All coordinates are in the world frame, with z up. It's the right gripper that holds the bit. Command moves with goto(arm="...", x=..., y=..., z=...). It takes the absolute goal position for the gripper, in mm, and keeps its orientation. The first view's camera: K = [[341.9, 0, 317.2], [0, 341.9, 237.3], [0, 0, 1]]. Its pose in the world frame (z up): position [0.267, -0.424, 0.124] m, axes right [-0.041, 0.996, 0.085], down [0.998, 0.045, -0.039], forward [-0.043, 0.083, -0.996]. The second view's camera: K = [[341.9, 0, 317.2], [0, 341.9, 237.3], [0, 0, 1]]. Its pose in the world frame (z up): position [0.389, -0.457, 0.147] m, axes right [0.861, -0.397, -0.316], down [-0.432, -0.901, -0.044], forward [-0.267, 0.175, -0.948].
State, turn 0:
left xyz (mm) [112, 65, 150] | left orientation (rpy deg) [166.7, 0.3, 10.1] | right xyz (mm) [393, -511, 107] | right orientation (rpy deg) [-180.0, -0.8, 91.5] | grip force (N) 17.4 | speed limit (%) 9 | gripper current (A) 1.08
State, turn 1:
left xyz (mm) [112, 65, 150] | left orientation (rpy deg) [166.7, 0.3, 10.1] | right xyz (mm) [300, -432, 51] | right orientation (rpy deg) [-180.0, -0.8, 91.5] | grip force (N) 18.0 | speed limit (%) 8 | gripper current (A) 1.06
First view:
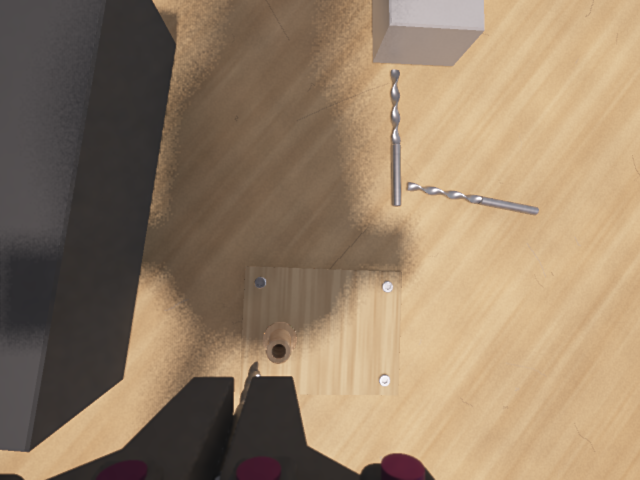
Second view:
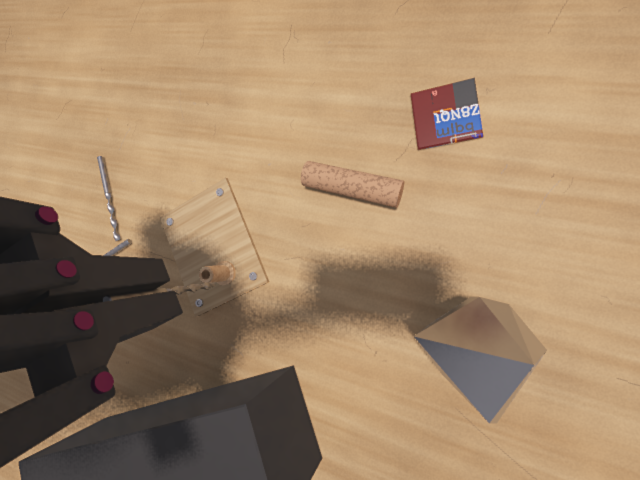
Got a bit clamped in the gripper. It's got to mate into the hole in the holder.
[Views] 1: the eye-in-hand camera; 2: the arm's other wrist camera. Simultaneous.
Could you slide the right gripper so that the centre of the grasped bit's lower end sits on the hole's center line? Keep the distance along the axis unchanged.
goto(arm="right", x=296, y=-426, z=51)

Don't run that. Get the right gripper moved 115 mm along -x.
goto(arm="right", x=185, y=-432, z=51)

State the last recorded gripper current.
1.06 A
